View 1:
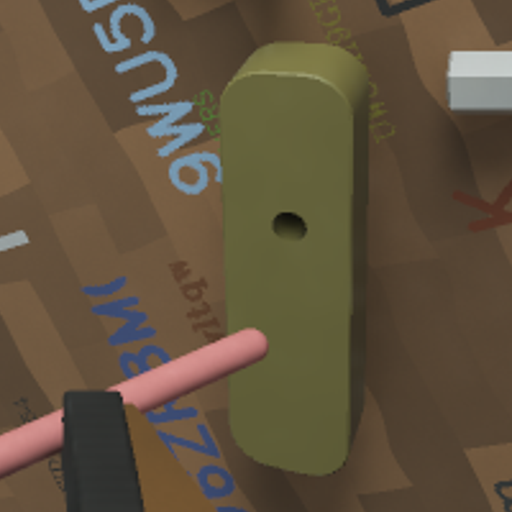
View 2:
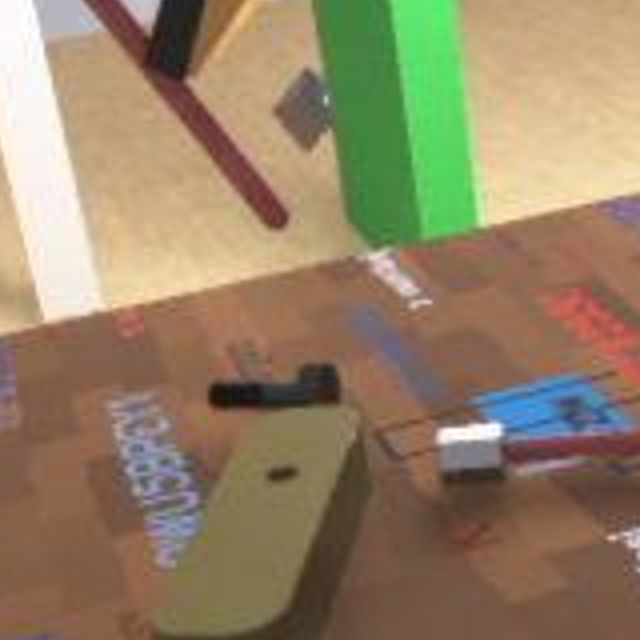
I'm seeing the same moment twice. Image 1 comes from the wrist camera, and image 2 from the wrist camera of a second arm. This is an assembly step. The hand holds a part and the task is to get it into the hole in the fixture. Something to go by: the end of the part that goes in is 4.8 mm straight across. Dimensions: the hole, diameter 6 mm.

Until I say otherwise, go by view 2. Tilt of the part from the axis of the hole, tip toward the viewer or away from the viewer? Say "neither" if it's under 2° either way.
Toward

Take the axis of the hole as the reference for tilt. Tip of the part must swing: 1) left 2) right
1

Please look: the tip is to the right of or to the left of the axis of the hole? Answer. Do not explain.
Right

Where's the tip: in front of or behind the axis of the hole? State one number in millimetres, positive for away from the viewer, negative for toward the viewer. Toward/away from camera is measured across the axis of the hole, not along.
3.4

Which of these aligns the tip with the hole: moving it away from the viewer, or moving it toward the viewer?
Toward
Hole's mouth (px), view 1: [289, 227]
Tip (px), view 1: [263, 340]
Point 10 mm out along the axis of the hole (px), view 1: [275, 253]
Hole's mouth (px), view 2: [282, 474]
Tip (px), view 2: [284, 227]
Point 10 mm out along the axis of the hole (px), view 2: [273, 424]
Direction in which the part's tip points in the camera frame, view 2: [0.61, 0.75, 0.24]
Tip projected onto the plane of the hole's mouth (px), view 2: [324, 458]
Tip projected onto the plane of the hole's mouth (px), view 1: [328, 203]
